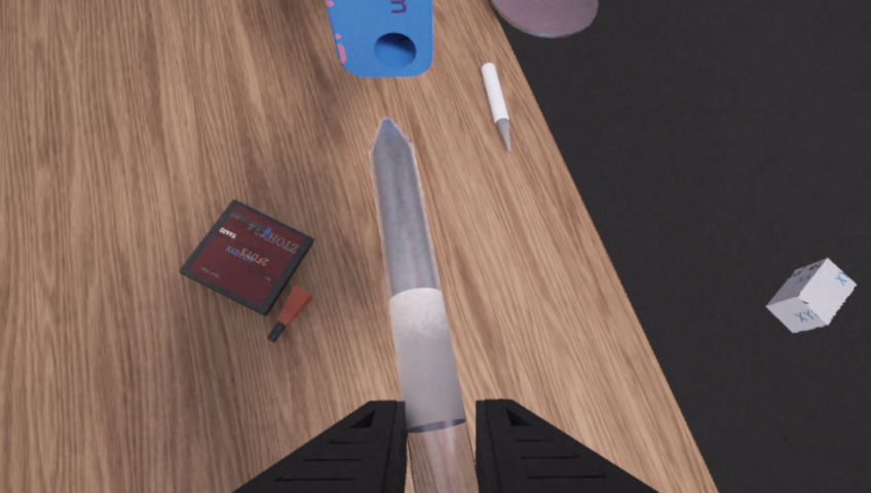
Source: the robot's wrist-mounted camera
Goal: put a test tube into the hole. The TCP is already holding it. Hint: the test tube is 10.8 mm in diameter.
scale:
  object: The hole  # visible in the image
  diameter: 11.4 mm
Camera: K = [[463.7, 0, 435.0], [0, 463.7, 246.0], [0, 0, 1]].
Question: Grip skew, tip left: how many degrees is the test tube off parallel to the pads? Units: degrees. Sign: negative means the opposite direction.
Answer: 9
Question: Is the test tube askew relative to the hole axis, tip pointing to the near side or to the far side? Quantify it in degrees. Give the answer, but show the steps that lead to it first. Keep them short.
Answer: If it were straight, the test tube would be seen about 47° from end-on
It's seen about 46° from end-on
Its back end leans 47 - 46 = 1° to the near side, so its tip points to the far side
Final answer: Far side, 1°
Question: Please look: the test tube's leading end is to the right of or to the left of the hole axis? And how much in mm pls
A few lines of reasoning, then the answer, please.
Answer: Tip at (386, 120), hole at (395, 50)
Gap along the axis ≈ 23.3 mm
Pushed straight in, it lands at (389, 55)
Its miss has a component of 5.3 px left
Scale that way ≈ 3.73 px/mm
Offset = 5.3 / 3.73 = 1.4 mm
Final answer: Left, 1.4 mm
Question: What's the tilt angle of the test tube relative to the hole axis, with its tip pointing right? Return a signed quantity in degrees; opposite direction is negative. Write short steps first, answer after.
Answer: Tip at (386, 120)
50 mm back along its center line: (417, 307)
If it were straight, that would be at (375, 311)
The difference has a component of 40.7 px right
At about 5.07 px/mm, that's 40.7 / 5.07 = 8.0 mm
Its back end leans asin(8.0 / 50) = 9° that way, so its tip points left
Final answer: -9
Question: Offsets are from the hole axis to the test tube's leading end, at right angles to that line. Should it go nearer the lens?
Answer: Yes
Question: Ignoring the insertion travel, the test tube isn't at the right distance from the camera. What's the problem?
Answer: It's too far from the camera.
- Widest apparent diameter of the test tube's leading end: 11 px
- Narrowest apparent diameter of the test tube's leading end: 8 px
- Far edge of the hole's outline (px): (394, 67)
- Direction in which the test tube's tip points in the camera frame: [-0.17, -0.87, 0.47]
